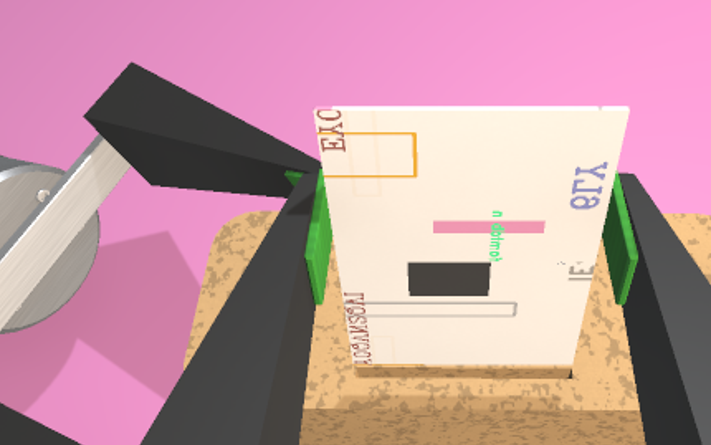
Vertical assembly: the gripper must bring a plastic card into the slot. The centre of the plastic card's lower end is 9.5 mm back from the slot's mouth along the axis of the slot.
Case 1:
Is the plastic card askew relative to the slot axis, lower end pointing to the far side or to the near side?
Near side

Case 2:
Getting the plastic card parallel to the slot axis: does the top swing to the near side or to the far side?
Near side

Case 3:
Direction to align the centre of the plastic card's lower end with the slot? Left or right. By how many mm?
Right, 0.6 mm

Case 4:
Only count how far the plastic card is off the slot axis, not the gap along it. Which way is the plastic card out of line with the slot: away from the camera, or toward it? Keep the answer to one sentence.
It is out of line toward the camera.

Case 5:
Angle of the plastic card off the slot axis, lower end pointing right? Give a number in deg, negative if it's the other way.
1

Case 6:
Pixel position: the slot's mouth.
[464, 373]

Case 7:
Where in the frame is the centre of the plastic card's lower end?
[462, 363]

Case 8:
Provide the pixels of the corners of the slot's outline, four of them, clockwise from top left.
[356, 367], [571, 368], [573, 378], [355, 377]

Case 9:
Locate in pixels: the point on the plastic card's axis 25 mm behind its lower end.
[464, 306]

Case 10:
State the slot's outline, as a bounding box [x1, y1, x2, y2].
[355, 367, 573, 378]

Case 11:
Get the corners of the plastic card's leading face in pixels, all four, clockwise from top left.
[359, 361], [566, 361], [566, 365], [358, 365]

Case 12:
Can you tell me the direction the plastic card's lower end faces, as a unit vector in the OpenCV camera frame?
[0.00, 0.77, 0.64]

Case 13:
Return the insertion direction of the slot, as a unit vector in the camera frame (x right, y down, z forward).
[-0.01, 0.67, 0.75]

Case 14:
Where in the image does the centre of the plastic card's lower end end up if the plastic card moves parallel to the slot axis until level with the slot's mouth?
[461, 376]

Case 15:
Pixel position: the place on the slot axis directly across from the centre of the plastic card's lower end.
[465, 359]
